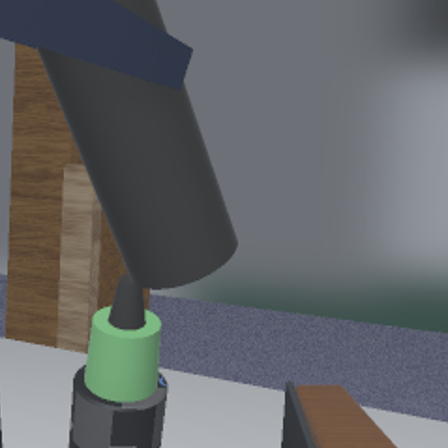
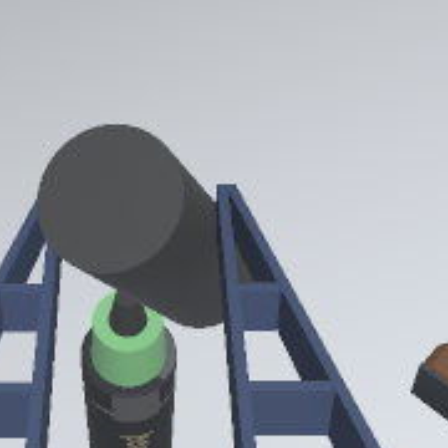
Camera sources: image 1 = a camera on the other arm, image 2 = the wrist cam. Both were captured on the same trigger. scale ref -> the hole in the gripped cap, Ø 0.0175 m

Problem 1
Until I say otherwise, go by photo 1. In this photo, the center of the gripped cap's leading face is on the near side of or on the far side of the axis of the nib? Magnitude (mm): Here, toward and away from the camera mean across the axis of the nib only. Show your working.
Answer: Photo 1: leading end at (183, 258), nib at (131, 279)
Photo 2: leading end at (200, 271), nib at (127, 296)
Let g be the gap along the axis, d the offset away from photo 1's camera, and s the offset to the right in photo 1
s ≈ 9.8 mm
In photo 1 it looks 4.7 mm out along the axis: 0.91 g + 0.42 d - 0.01 s = 4.7
In photo 2 it looks 13.9 mm across the axis (right is positive): -0.66 d + 0.75 s = 13.9
Solving: g = 9.9 mm, d = -9.9 mm
=> Near side, 9.9 mm

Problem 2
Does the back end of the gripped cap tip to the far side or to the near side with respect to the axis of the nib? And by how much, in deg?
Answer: Near side, 4°

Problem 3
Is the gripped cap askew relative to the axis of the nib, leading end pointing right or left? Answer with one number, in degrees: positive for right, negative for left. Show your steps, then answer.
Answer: Leading end at (183, 258)
30 mm back along its center line: (128, 110)
If it were straight, that would be at (203, 100)
The difference has a component of 73.4 px left
At about 5.78 px/mm, that's 73.4 / 5.78 = 12.7 mm
Its back end leans asin(12.7 / 30) = 25° that way, so its leading end points right
=> 25
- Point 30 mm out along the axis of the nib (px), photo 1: (145, 136)
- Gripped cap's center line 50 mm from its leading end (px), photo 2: (125, 210)
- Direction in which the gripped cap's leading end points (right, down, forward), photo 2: [0.26, 0.24, 0.93]
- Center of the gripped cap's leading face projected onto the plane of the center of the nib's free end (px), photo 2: (198, 298)
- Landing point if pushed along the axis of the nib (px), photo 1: (177, 306)
